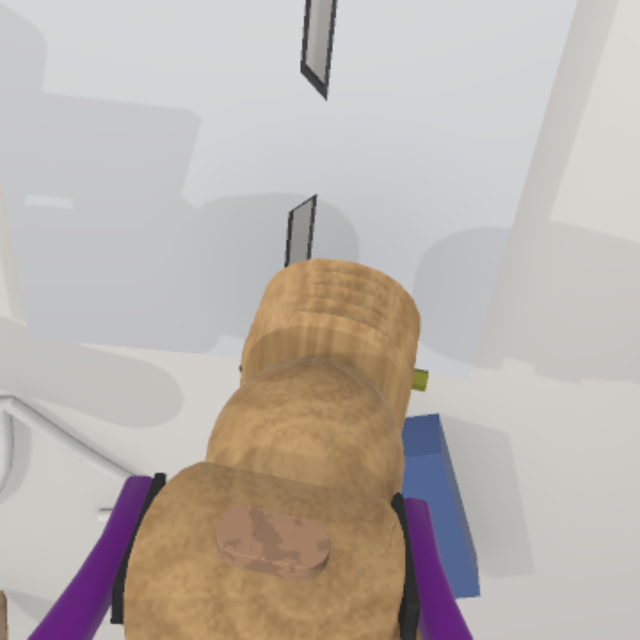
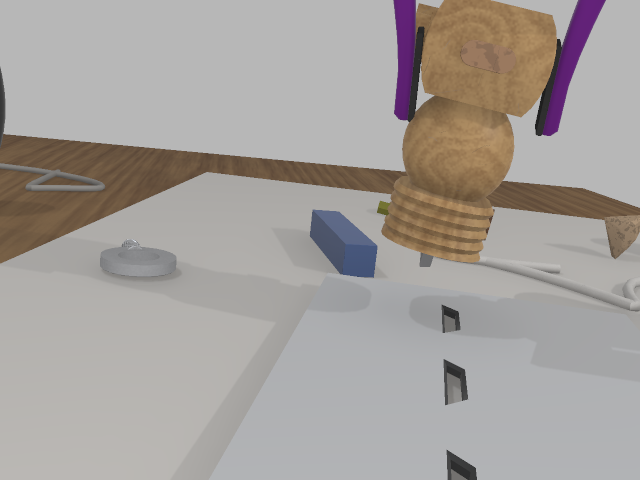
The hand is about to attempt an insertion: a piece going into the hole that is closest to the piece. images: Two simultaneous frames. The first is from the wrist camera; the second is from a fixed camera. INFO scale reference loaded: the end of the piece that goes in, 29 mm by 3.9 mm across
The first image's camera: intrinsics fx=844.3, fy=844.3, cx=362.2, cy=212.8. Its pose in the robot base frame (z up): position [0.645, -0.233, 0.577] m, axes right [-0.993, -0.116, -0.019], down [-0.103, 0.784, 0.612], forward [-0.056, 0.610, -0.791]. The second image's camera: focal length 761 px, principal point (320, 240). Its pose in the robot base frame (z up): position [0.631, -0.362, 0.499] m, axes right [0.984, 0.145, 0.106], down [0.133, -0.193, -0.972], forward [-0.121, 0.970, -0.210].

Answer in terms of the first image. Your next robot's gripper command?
Tilt the piece's back end 8 degrees right, pivoting on its tip. Shift the piece 11.7 mm left and 2.4 mm to the near side. Then slide it straight in.
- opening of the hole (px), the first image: (298, 249)
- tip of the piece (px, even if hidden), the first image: (342, 318)
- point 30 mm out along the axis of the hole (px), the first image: (287, 338)
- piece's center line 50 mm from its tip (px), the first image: (294, 507)
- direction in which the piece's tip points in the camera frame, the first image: [0.16, -0.58, 0.80]
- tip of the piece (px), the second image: (425, 258)
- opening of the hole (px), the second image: (450, 319)
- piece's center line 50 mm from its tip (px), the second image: (465, 120)
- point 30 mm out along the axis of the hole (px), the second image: (463, 236)
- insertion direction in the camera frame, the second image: [-0.11, 0.97, 0.21]
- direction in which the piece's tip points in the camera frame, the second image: [-0.24, 0.94, 0.24]
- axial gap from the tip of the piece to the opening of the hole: 20.0 mm
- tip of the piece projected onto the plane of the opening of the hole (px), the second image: (417, 312)
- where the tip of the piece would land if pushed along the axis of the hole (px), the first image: (345, 260)
